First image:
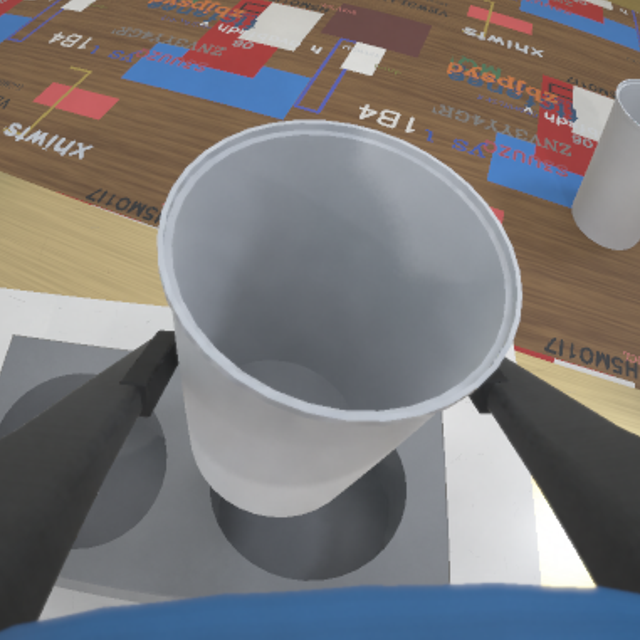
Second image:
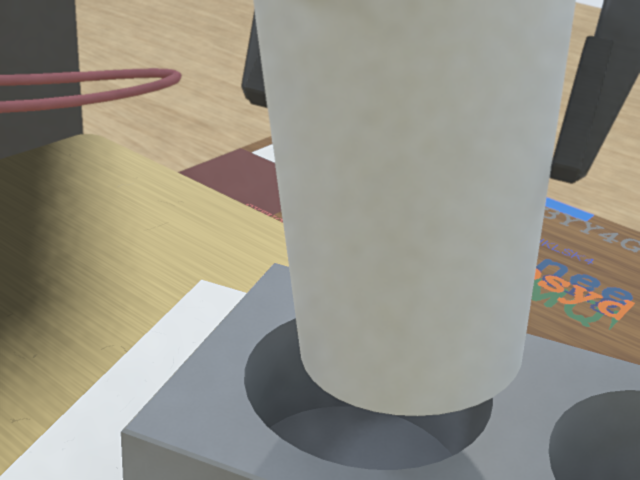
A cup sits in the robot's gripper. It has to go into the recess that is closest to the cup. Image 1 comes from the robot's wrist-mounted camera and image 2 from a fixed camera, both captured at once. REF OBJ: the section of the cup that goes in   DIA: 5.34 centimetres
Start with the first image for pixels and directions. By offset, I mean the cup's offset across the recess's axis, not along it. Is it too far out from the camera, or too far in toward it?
Too far out from the camera, 9.0 mm.
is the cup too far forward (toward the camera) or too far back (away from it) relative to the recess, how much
too far back, 9.0 mm
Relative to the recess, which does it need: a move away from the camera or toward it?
toward
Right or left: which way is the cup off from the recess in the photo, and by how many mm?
Left, 11.9 mm
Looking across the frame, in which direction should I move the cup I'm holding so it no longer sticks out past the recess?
To the right.
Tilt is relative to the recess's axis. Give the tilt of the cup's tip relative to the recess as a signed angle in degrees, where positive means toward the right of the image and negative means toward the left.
-7°
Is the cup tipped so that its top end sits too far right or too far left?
right
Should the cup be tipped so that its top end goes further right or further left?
left
